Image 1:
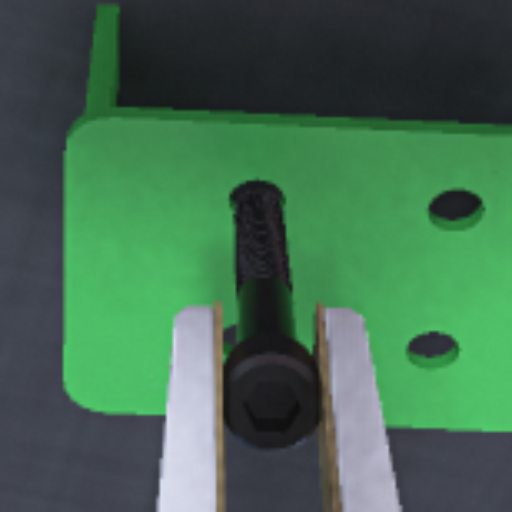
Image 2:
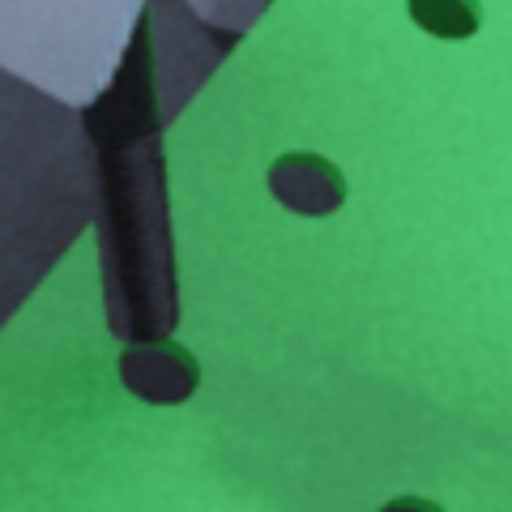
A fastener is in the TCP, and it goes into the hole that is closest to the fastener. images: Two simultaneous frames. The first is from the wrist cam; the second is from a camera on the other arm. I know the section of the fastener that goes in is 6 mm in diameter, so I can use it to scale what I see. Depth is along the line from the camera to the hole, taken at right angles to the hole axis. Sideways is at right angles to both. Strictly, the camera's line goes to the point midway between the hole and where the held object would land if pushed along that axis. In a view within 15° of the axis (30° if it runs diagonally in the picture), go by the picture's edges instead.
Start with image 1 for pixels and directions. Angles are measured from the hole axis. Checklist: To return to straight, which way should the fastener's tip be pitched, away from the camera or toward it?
The tip should be pitched 22° toward the camera.
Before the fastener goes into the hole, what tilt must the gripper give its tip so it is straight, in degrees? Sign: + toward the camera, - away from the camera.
+22°
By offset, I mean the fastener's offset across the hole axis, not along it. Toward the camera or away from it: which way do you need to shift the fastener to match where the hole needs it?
Away
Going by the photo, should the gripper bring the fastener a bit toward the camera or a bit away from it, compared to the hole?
A bit away from the camera, 2.7 mm.
